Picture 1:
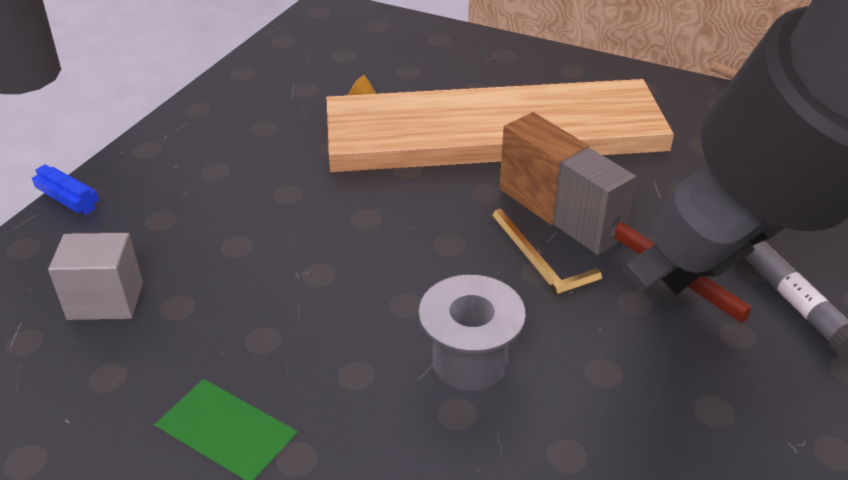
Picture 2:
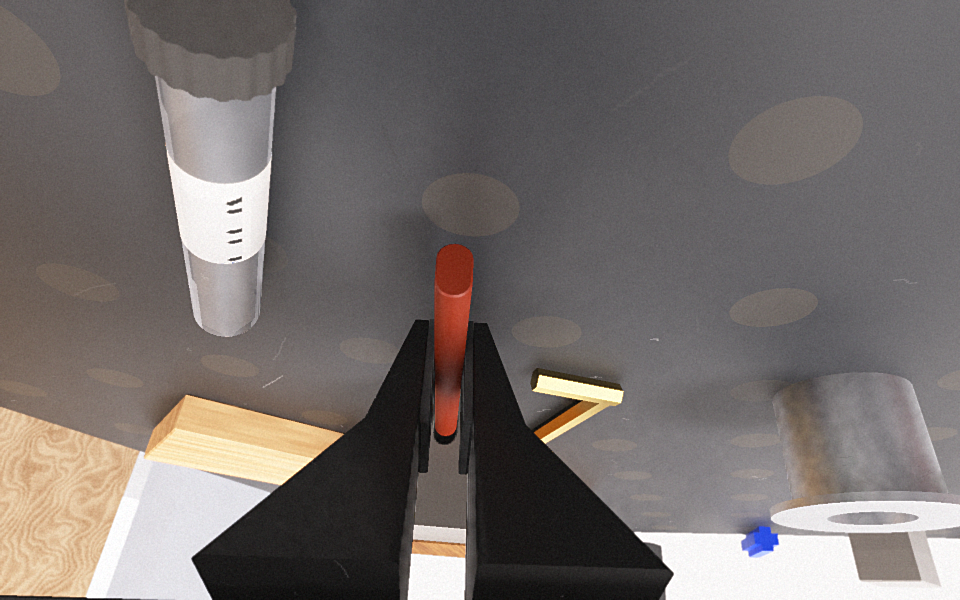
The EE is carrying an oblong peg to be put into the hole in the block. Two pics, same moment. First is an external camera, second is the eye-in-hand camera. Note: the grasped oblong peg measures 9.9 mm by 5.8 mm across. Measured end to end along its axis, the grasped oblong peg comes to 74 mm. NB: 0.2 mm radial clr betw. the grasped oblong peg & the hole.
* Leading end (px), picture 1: x=618, y=230
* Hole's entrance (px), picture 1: x=615, y=225
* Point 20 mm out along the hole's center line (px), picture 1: x=647, y=246
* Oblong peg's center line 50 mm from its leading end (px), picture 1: x=701, y=284
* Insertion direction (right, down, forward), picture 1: [-0.63, -0.51, 0.59]
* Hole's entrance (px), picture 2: x=445, y=425
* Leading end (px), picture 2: x=446, y=418
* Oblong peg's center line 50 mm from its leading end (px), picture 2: x=450, y=337
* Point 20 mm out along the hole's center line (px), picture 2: x=446, y=400
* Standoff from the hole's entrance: 0.002 m
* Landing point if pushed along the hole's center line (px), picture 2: x=446, y=420
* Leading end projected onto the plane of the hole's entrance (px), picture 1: x=615, y=228
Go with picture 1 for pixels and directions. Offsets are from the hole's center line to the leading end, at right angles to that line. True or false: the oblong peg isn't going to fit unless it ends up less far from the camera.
True
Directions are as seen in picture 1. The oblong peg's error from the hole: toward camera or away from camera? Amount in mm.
Away from camera, 1 mm.
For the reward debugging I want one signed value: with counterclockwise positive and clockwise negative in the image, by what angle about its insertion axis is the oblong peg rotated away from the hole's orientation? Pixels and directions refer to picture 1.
3°
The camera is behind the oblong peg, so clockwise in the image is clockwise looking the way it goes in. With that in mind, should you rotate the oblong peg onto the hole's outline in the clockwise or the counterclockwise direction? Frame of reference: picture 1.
Rotate it in the clockwise direction.
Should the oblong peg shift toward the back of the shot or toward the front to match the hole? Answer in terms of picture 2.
Toward the front
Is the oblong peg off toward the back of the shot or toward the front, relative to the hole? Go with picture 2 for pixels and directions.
Toward the back
